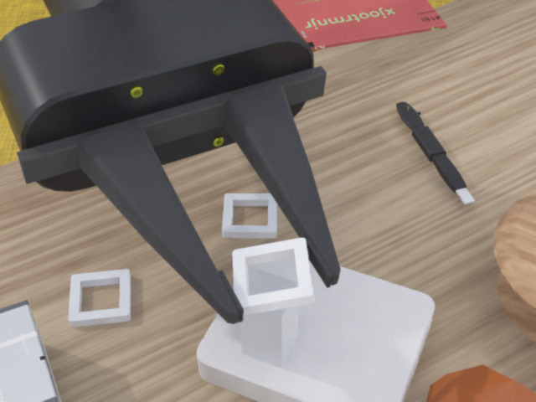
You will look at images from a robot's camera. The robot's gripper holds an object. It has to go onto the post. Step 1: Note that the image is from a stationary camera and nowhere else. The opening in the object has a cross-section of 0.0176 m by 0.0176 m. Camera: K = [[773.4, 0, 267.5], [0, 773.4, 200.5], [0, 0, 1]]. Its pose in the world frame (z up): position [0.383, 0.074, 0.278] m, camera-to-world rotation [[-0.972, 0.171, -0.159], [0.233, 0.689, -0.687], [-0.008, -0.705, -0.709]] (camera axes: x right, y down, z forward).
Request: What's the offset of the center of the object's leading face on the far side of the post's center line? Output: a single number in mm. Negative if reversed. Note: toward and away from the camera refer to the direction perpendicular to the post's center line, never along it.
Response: -10
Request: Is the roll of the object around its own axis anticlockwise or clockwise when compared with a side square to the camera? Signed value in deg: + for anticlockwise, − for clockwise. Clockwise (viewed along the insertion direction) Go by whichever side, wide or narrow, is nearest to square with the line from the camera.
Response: -8.8
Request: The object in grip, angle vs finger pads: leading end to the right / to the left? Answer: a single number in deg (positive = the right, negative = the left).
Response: 10.5
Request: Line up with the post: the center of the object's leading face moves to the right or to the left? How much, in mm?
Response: 1 mm left
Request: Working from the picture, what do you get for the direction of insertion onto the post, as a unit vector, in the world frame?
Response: [0.00, 0.00, -1.00]
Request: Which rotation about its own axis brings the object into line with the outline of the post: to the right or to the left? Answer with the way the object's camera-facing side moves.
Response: Left
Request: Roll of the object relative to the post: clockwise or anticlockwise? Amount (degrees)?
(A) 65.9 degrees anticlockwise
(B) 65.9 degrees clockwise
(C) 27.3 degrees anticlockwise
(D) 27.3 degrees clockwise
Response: C
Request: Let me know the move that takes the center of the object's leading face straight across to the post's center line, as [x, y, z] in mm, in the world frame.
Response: [-1.0, -10.5, 0.0]
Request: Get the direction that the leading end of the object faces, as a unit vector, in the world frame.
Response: [-0.18, 0.05, -0.98]
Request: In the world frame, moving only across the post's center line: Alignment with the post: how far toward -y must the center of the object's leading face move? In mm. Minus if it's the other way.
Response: 11
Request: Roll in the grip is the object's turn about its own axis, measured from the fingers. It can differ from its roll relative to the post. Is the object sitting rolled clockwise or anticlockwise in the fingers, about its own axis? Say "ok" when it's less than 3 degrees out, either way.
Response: Clockwise
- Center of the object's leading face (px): (273, 280)
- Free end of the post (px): (269, 292)
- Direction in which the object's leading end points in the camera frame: [0.19, 0.70, 0.69]
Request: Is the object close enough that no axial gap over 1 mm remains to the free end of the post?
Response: No
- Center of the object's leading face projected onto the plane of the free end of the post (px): (273, 315)
